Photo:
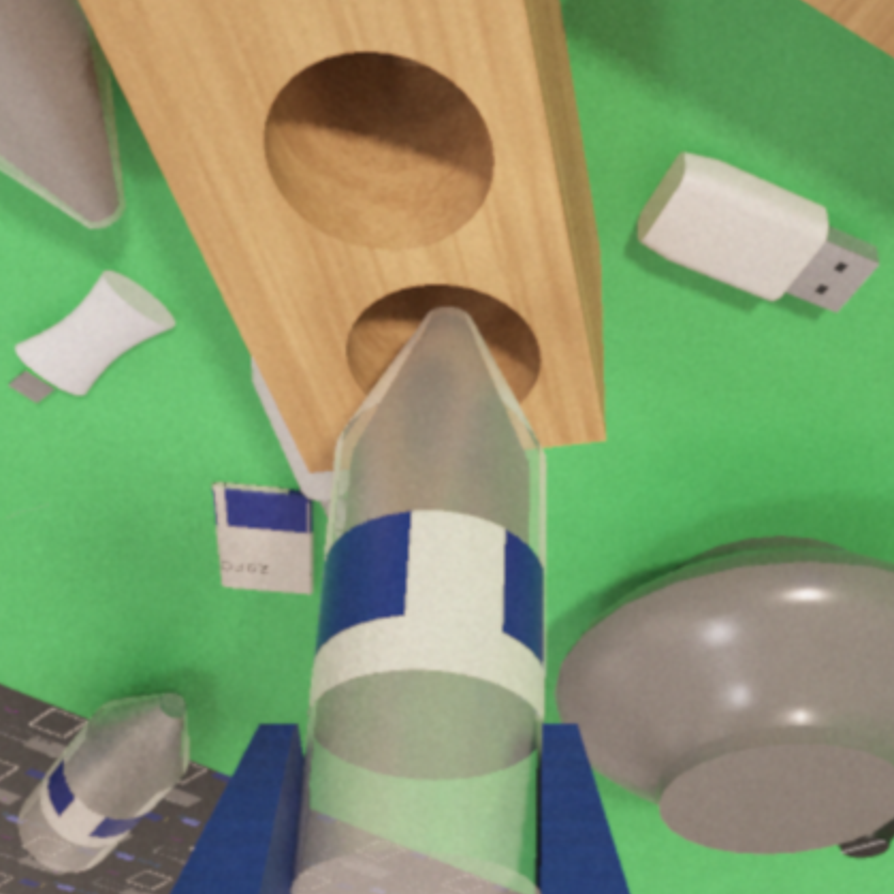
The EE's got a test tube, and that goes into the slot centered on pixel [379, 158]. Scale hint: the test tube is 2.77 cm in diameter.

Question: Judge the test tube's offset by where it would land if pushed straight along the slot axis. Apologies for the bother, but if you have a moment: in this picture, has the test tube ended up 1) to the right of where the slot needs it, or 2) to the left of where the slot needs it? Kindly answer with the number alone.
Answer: 1

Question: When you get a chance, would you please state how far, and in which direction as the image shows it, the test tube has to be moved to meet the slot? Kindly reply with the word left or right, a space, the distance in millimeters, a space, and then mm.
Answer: left 10.4 mm

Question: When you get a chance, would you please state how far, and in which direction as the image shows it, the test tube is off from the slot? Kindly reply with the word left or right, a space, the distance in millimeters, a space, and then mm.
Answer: right 10.4 mm

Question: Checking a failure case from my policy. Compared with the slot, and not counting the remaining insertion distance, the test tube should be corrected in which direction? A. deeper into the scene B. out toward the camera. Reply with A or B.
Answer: B
